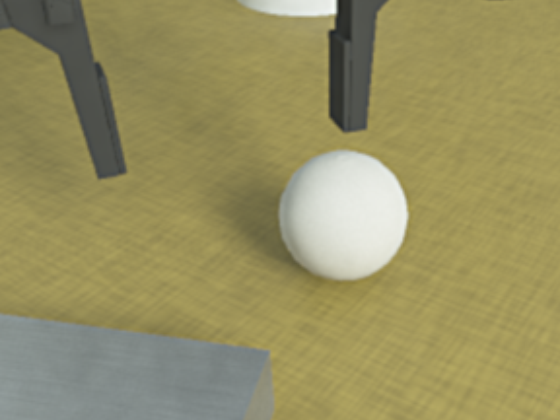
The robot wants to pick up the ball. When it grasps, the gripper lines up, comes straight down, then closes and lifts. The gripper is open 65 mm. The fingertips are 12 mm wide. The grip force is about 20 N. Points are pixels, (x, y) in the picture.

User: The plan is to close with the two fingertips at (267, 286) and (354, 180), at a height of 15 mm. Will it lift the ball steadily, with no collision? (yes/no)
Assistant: yes
